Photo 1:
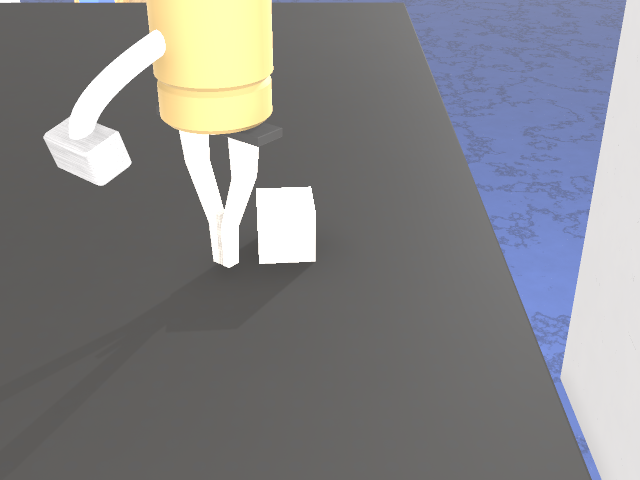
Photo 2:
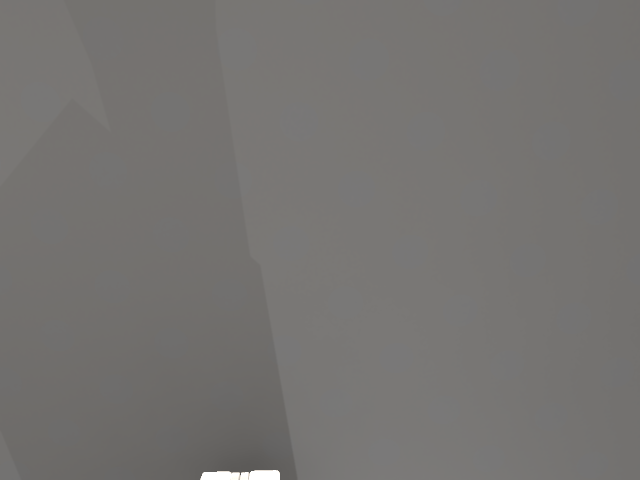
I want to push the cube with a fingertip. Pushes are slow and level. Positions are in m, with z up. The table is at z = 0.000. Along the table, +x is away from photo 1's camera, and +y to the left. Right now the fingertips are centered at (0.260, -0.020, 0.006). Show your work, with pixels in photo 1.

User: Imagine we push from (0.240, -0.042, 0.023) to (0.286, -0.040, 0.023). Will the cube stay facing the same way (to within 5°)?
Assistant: Center of mass: (285, 224)
Path: (255, 254) to (257, 221)
Looking along the push, its line passes 0.020 m left of the center of mass.
Pushing on the left turns it clockwise.
Answer: No.
